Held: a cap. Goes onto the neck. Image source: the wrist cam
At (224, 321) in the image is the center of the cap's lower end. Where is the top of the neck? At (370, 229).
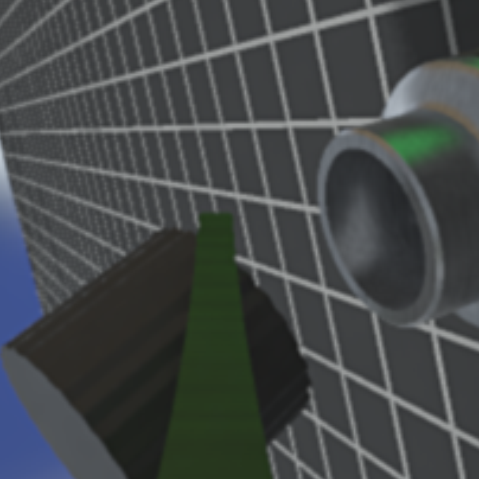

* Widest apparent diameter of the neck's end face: 201 px
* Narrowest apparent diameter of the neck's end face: 101 px
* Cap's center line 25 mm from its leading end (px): (94, 435)
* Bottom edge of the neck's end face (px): (406, 324)
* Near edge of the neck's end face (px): (423, 207)
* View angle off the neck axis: 60 degrees
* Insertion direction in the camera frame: [0.90, -0.24, 0.36]
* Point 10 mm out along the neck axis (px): (309, 249)
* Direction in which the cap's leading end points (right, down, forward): [0.71, -0.50, 0.50]
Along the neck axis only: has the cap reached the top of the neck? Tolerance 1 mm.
No
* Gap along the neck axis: 18.8 mm
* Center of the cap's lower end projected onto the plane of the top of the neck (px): (330, 283)
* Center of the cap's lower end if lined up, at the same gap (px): (251, 269)
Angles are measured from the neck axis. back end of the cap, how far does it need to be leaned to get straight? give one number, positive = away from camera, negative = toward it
+6°
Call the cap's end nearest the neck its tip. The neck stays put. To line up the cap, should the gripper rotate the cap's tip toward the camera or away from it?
Rotate the tip 6° toward the camera.
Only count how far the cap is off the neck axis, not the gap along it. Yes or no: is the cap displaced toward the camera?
No
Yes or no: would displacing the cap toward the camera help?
Yes
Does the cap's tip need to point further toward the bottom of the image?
Yes
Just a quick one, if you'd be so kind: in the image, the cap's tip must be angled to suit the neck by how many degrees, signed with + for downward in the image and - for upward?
+19°
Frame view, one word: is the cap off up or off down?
down
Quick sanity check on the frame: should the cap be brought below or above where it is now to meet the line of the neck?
Above
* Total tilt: 20 degrees
